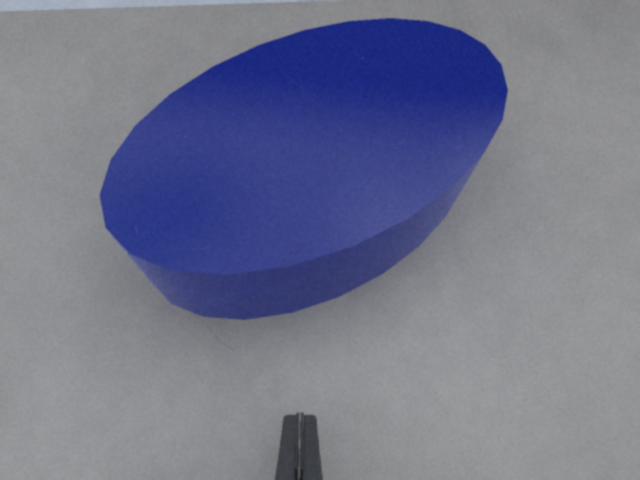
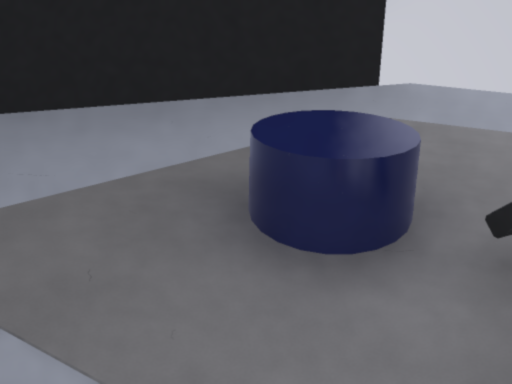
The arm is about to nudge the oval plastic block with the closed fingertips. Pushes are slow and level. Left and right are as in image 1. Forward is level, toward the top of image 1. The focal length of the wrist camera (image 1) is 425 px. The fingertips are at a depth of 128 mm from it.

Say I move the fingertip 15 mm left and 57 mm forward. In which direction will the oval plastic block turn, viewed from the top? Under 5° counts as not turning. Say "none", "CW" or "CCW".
CW
